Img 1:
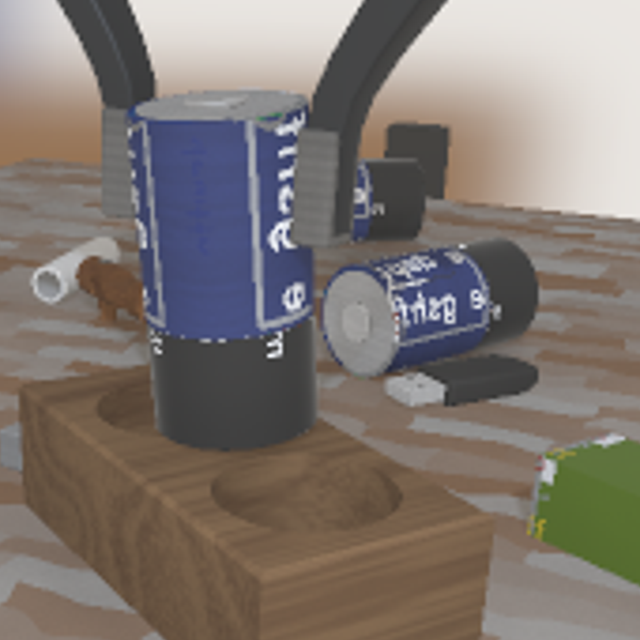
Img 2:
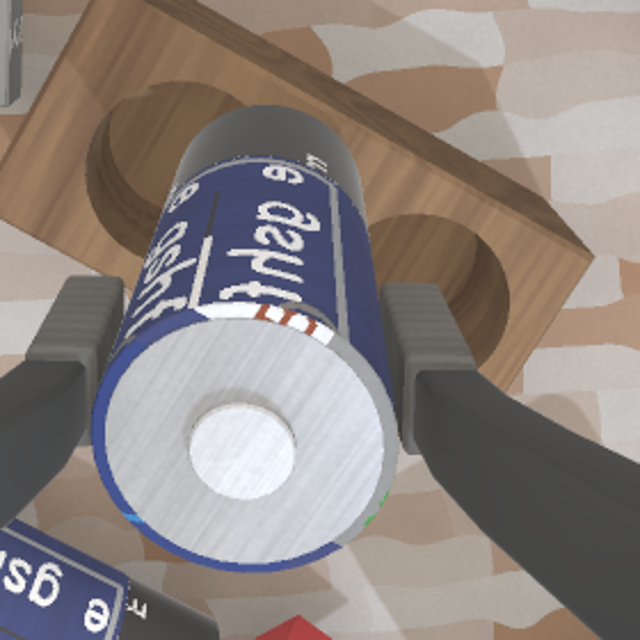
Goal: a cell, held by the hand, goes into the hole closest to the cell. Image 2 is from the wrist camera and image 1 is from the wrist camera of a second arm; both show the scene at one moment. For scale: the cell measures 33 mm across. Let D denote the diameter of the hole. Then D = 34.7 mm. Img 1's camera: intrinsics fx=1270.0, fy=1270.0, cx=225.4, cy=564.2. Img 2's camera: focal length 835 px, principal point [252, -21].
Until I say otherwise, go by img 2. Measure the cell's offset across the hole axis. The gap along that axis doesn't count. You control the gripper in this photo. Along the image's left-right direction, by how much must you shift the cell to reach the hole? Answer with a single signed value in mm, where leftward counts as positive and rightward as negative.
+15.7 mm

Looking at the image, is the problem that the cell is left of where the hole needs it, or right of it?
It's right of it.

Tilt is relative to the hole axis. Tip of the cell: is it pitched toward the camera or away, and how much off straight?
Toward, 4°

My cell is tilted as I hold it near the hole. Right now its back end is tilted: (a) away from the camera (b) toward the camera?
a

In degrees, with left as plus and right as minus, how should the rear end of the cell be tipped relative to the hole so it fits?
-3°

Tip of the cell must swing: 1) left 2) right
1

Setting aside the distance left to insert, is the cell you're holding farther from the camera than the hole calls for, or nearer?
Farther

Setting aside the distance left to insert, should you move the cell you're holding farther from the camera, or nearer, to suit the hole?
Nearer

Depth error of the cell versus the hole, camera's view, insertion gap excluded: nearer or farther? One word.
farther
